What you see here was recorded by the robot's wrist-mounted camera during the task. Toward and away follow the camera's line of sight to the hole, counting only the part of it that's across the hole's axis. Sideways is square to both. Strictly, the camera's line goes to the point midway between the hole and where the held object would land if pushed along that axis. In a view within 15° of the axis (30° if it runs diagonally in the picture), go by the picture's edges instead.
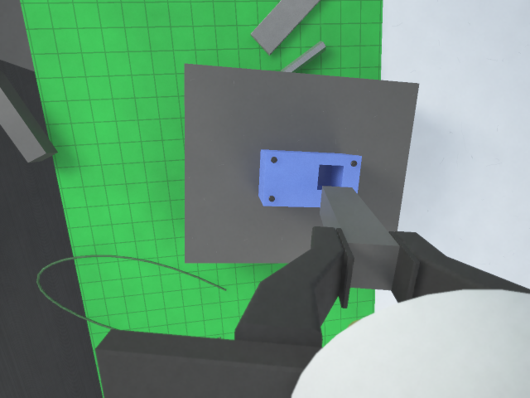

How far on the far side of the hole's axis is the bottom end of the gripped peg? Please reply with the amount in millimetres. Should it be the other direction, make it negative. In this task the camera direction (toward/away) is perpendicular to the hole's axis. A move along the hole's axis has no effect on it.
-2.2
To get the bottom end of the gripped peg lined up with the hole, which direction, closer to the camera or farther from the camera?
farther
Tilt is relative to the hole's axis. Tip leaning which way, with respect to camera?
Away from the camera.
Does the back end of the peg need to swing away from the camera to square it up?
Yes
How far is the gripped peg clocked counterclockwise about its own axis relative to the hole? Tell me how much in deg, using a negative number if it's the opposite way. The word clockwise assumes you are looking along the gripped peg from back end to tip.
1
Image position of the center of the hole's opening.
x=330, y=177
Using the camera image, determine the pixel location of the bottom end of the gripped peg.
x=335, y=200
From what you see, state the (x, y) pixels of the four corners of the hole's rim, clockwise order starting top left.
x=319, y=164, x=343, y=165, x=341, y=190, x=317, y=189
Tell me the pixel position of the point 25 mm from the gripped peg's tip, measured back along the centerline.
x=343, y=215
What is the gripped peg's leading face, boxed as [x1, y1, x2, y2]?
[319, 185, 352, 215]
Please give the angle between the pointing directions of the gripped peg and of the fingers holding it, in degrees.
0
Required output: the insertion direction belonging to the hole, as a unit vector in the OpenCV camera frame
[-0.11, -0.20, 0.97]
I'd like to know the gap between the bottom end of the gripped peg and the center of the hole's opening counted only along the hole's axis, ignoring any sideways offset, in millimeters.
30.8
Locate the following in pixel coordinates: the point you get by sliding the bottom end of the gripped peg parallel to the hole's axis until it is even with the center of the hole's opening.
x=320, y=191
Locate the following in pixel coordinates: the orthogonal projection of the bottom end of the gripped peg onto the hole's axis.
x=347, y=184
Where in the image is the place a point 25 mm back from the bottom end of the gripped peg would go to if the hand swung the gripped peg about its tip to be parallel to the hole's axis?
x=352, y=210
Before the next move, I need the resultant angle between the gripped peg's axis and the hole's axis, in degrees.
13
